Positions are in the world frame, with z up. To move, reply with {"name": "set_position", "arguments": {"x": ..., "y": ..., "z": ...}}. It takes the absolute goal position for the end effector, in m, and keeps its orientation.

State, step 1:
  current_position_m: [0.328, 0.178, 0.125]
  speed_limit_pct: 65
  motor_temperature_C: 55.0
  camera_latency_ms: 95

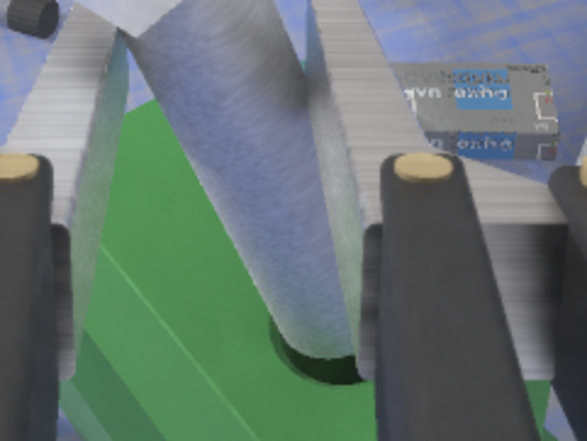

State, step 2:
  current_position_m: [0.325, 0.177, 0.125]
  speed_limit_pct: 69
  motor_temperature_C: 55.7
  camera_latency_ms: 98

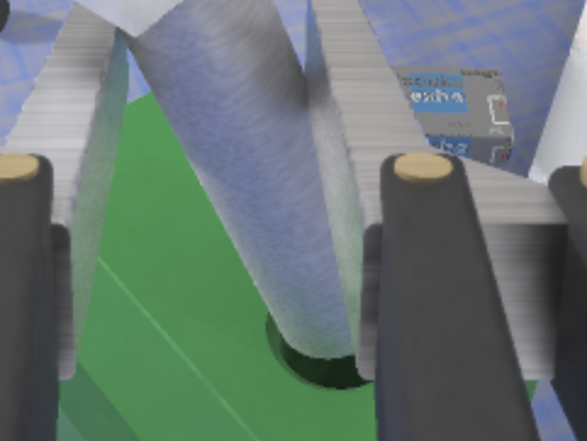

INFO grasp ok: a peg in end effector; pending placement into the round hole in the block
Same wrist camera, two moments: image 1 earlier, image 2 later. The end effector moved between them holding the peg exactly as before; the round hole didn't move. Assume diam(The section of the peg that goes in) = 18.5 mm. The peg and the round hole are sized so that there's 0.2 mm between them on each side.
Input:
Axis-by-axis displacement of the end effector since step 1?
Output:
[-0.003, -0.001, 0.000]
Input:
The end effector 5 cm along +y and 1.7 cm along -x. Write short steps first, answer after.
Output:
Now at [0.325, 0.177, 0.125]
Move by [-0.017, 0.050, 0.000]
x: 0.325 - 0.017 = 0.308
y: 0.177 + 0.050 = 0.227
z: 0.125 + 0.000 = 0.125
=> {"name": "set_position", "arguments": {"x": 0.308, "y": 0.227, "z": 0.125}}
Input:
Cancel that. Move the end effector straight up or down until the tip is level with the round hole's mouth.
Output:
{"name": "set_position", "arguments": {"x": 0.325, "y": 0.177, "z": 0.119}}
